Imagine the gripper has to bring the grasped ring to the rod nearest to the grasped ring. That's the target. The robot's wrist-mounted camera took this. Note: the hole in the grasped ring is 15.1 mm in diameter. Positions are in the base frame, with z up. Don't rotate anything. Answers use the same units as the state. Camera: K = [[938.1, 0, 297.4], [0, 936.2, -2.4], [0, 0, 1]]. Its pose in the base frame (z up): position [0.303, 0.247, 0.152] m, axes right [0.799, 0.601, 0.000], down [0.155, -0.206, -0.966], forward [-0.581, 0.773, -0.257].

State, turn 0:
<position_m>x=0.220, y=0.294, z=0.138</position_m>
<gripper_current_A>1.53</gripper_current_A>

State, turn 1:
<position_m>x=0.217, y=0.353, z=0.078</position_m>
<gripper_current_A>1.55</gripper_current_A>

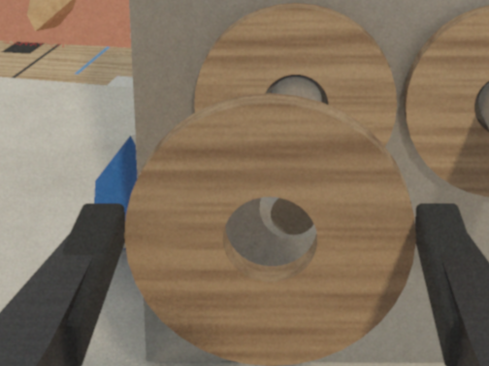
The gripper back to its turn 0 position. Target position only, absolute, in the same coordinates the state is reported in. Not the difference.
x=0.220, y=0.294, z=0.138

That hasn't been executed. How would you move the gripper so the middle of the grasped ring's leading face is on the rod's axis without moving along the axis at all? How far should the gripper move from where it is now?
x=0.003, y=0.002, z=-0.003
